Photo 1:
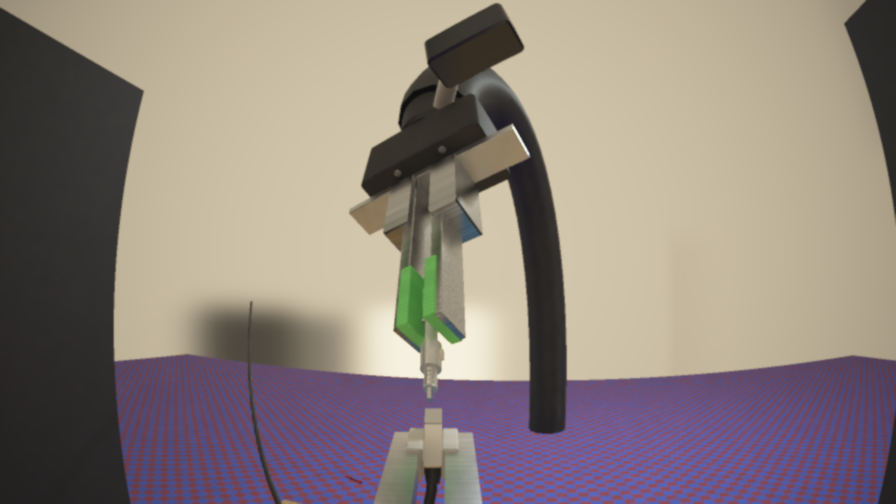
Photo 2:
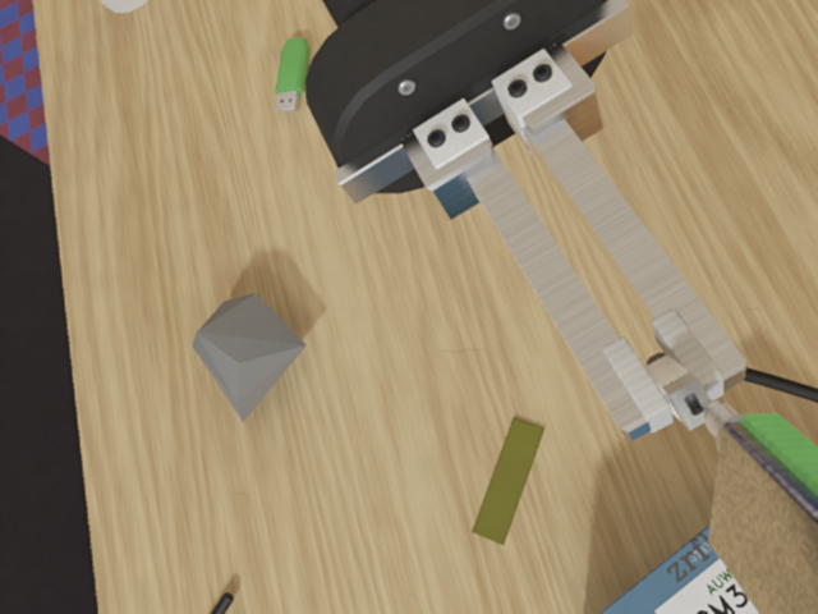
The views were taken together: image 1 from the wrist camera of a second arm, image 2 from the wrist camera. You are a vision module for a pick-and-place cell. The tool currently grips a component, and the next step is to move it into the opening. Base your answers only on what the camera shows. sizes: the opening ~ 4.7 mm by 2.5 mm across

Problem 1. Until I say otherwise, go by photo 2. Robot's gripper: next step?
Swing the component's tail end 5 degrees left and 8 degrees up in the image, pivoting on its tip. Turn it 7 degrees counterclockwise, as seen from its tail end. Move the component 1.4 mm left and 0.8 mm down in the image. Then slide it straight in.

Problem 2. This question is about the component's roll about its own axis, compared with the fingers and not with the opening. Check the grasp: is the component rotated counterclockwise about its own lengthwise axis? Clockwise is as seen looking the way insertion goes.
yes
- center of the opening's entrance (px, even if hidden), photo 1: (433, 411)
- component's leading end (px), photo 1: (430, 400)
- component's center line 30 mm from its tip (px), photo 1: (431, 341)
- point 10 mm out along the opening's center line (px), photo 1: (434, 388)
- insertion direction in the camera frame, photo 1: [0.00, 0.79, -0.61]
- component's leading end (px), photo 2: (709, 408)
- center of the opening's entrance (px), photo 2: (694, 404)
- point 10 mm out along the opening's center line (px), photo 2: (710, 419)
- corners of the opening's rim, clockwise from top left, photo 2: (683, 398), (694, 392), (704, 411), (694, 417)
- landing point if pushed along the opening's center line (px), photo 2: (701, 401)
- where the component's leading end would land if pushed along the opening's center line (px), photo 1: (429, 411)
